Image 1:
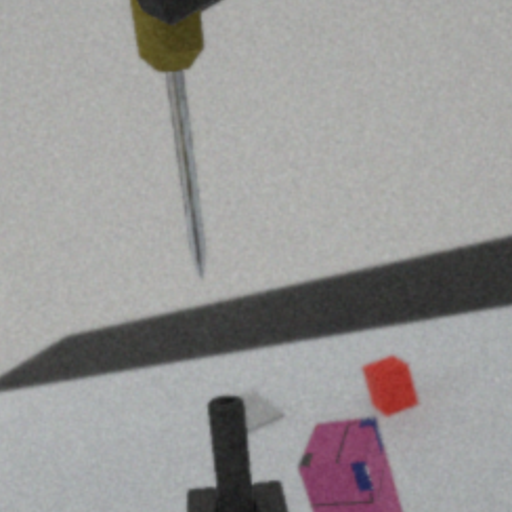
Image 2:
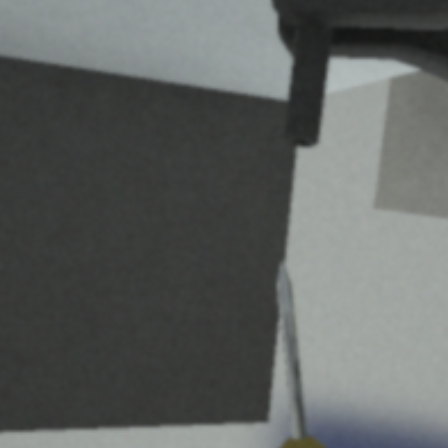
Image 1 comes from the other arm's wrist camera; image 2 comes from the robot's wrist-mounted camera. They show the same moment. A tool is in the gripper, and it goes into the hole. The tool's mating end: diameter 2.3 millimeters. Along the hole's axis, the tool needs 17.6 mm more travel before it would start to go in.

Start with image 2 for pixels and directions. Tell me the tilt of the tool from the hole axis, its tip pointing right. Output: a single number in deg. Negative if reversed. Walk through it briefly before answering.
Tip at (282, 261)
20 mm back along its center line: (295, 395)
If it were straight, that would be at (265, 395)
The difference has a component of 30.1 px right
At about 6.75 px/mm, that's 30.1 / 6.75 = 4.5 mm
Its back end leans asin(4.5 / 20) = 13° that way, so its tip points left
=> -13
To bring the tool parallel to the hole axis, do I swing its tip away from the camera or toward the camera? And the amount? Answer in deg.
0°
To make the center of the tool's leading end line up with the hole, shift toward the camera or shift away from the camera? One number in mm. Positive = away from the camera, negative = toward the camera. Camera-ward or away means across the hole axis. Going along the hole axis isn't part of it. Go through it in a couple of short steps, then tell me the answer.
Image 2: tip at (282, 261), hole at (300, 142)
Image 1: tip at (201, 279), hole at (225, 400)
Let g be the gap along the axis, d the offset away from image 2's camera, and s the offset to the right in image 2
s ≈ -0.5 mm
In image 2 it looks 17.3 mm out along the axis: 0.96 g + 0.29 d = 17.3
In image 1 it looks -1.5 mm across the axis (right is positive): -0.99 d - 0.11 s = -1.5
Solving: g = 17.5 mm, d = 1.6 mm
=> -1.6
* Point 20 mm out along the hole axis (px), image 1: (211, 262)
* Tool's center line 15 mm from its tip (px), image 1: (187, 168)
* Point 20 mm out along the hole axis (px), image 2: (283, 277)
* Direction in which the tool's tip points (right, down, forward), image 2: [-0.10, -0.99, 0.03]
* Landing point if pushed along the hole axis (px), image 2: (296, 145)
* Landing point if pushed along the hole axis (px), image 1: (214, 400)
